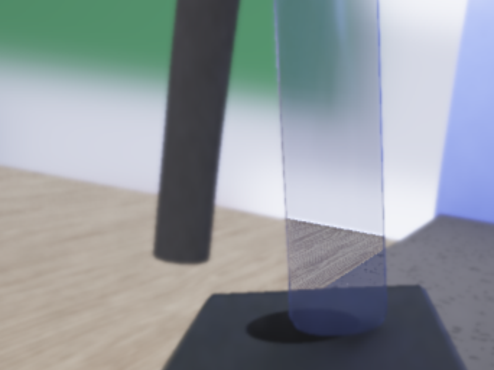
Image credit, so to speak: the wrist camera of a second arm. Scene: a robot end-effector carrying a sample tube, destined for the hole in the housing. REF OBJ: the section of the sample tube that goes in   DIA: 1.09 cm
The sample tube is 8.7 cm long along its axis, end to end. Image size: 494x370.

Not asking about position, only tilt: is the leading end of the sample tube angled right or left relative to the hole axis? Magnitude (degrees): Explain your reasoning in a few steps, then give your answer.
Leading end at (339, 321)
30 mm back along its center line: (328, 44)
If it were straight, that would be at (328, 44)
The difference has a component of 0.0 px left
At about 9.65 px/mm, that's 0.0 / 9.65 = 0.0 mm
Its tail end leans asin(0.0 / 30) = 0° that way
So: 0°
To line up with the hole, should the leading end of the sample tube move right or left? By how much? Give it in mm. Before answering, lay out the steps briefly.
Leading end at (339, 321), hole at (303, 324)
Gap along the axis ≈ 0.6 mm
Pushed straight in, it lands at (339, 326)
Its miss has a component of 35.9 px right
Scale that way ≈ 8.89 px/mm
Offset = 35.9 / 8.89 = 4.0 mm
So: 4.0 mm left
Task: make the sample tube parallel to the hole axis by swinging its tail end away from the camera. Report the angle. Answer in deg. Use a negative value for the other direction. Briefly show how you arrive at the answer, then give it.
If it were straight, the sample tube would be seen about 73° from end-on
It's seen about 73° from end-on
Its tail end leans 73 - 73 = 0°
So: 0
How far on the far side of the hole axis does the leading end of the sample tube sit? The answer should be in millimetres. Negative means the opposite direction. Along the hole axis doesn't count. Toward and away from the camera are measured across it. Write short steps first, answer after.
Leading end at (339, 321), hole at (303, 324)
Gap along the axis ≈ 0.6 mm
Pushed straight in, it lands at (339, 326)
Its miss has a component of 4.0 px closer to the camera
Scale that way ≈ 2.69 px/mm
Offset = 4.0 / 2.69 = 1.5 mm
So: -1.5
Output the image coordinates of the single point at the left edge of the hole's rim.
(245, 328)
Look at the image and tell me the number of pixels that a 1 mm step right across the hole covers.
8.9
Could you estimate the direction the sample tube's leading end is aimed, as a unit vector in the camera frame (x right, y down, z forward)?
[0.02, 0.98, 0.20]
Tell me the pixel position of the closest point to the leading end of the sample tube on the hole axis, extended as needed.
(303, 319)
